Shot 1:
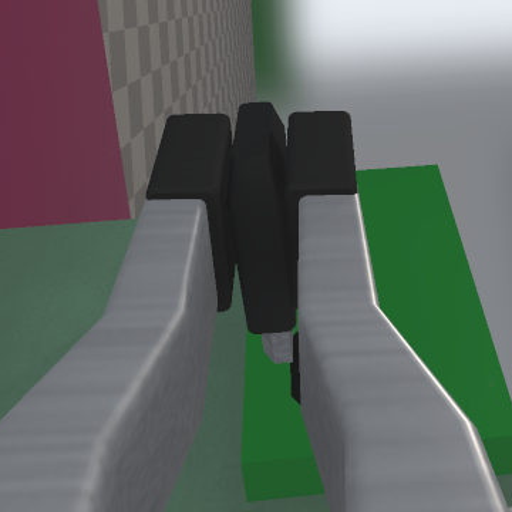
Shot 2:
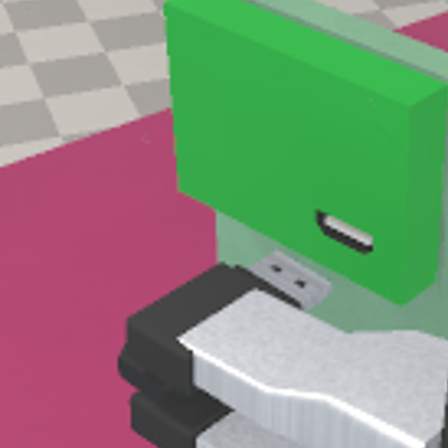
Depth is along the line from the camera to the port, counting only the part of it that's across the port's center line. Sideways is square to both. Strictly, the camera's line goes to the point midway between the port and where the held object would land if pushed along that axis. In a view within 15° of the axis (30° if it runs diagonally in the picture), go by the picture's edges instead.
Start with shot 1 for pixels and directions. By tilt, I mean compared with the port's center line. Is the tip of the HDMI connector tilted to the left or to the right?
The tip is tilted to the right.
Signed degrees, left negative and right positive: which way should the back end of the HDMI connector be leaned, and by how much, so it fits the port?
+2°
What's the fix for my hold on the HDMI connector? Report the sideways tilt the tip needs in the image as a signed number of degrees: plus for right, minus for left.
-2°
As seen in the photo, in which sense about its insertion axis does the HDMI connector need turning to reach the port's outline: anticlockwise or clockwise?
anticlockwise
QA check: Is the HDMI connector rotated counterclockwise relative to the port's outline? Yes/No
No
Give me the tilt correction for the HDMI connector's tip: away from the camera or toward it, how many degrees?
Away from the camera, 2°
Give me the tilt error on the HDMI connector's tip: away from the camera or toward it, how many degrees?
Toward the camera, 2°
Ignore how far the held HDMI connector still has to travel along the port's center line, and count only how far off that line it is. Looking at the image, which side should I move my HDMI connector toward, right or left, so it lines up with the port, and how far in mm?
Right, 3.6 mm
